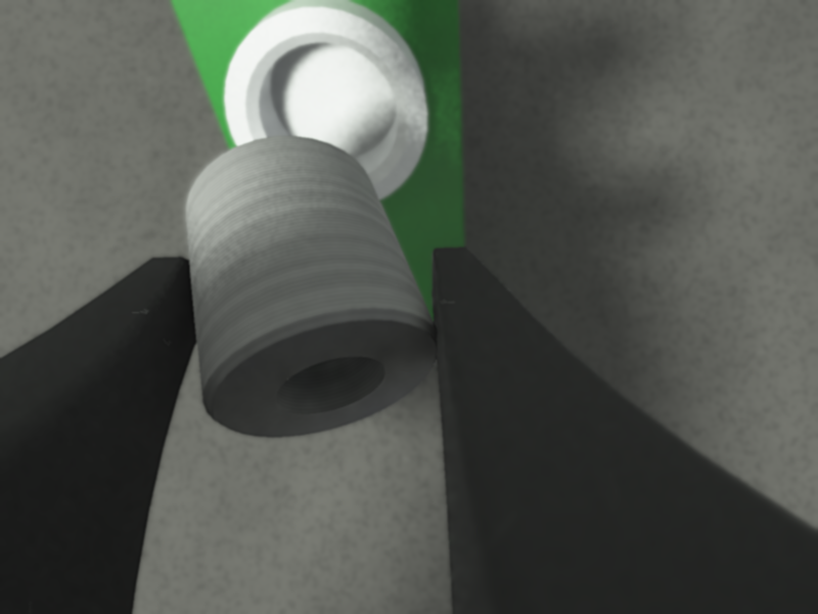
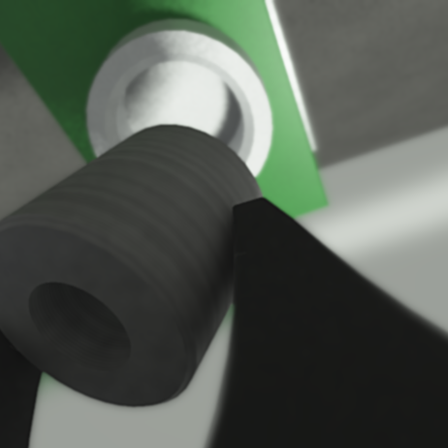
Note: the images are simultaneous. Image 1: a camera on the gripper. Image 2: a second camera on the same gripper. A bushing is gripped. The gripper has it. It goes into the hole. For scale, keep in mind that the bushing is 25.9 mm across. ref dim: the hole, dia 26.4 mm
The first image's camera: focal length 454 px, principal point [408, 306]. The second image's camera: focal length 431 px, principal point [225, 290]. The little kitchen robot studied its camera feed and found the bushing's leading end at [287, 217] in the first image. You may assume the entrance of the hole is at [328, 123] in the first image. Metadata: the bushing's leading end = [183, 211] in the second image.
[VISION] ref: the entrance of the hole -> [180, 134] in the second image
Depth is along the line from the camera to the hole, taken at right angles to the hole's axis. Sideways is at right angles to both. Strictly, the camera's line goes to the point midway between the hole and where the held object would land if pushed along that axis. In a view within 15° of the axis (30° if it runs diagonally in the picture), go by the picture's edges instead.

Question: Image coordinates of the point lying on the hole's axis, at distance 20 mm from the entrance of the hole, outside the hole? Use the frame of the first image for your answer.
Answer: [314, 175]

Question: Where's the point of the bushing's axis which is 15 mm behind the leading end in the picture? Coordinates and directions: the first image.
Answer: [309, 299]

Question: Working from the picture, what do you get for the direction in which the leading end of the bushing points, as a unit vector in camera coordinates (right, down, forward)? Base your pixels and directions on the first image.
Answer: [-0.32, -0.78, 0.53]

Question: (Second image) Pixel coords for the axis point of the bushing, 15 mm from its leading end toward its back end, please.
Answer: [136, 265]

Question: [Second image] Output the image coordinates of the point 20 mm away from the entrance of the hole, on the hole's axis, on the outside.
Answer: [174, 184]

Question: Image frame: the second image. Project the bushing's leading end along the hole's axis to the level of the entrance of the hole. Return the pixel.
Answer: [191, 126]

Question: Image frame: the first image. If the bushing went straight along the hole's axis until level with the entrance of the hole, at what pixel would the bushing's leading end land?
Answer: [314, 128]

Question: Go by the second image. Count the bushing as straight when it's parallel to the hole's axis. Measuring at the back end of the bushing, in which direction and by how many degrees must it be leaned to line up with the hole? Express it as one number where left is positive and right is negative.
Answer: -21.0°

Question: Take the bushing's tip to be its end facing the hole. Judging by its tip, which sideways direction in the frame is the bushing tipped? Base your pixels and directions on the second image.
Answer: Right

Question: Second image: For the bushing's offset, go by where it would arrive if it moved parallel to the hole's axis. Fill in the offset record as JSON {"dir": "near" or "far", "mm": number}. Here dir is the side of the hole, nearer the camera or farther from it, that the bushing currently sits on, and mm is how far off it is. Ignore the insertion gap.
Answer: {"dir": "near", "mm": 1.9}

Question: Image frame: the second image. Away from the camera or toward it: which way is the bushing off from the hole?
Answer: toward

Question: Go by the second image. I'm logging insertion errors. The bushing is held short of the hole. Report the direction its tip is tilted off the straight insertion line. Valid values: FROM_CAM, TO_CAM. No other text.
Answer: FROM_CAM

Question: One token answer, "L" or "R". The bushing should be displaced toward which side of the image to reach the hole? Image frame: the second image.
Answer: L

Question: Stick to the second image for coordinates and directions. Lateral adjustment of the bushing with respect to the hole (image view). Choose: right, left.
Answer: Left

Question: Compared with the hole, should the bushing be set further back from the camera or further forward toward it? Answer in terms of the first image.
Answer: Further forward

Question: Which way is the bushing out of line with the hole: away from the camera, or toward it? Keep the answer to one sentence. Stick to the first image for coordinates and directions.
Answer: It is out of line away from the camera.
